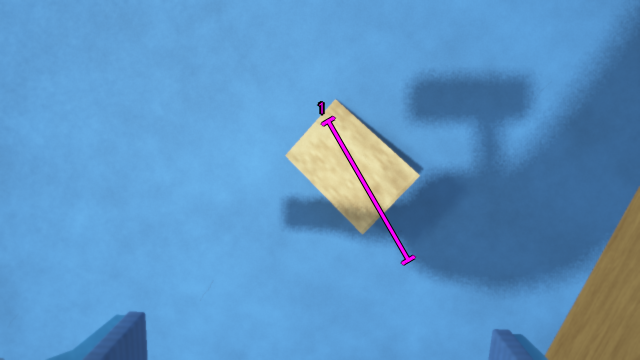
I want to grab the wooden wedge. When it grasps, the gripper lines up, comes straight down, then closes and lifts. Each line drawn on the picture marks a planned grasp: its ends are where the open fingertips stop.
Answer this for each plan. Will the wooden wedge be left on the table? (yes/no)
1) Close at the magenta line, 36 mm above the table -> yes
